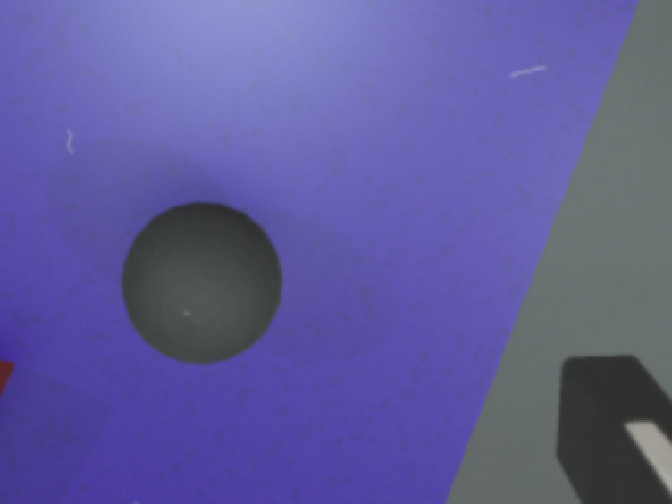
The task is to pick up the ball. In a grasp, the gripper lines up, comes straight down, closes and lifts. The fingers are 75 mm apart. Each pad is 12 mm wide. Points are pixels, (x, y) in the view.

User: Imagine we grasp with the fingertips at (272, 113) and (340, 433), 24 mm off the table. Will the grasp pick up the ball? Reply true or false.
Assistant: false
